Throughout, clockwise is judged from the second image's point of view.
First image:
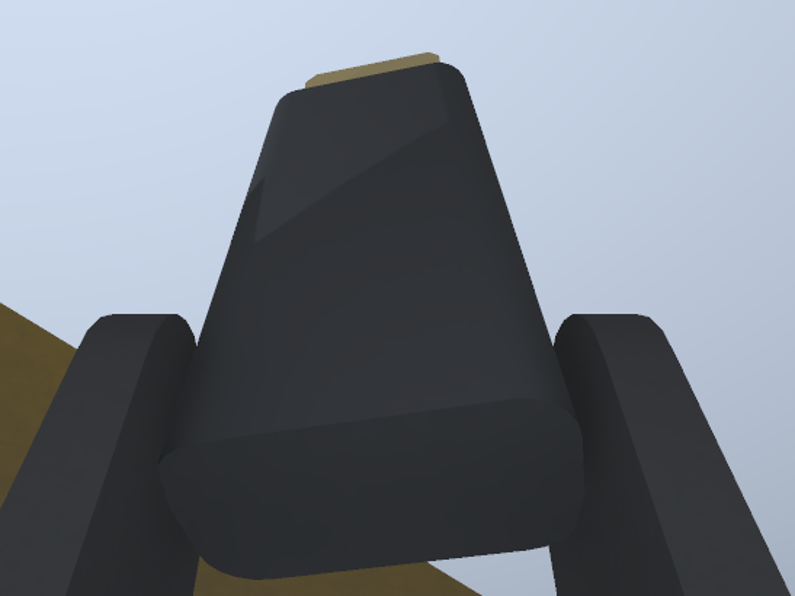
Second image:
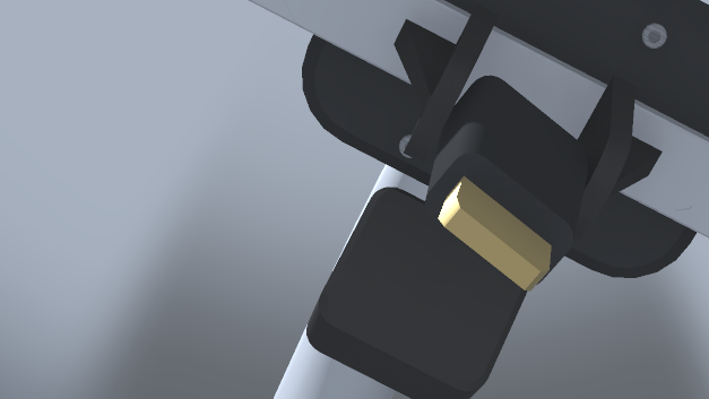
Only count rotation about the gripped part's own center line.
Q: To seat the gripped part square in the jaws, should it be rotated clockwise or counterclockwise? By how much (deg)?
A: 12° counterclockwise
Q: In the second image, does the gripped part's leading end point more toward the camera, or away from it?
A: toward
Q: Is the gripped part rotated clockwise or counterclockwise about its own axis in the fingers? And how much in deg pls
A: 12° clockwise
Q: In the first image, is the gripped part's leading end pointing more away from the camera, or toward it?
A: away
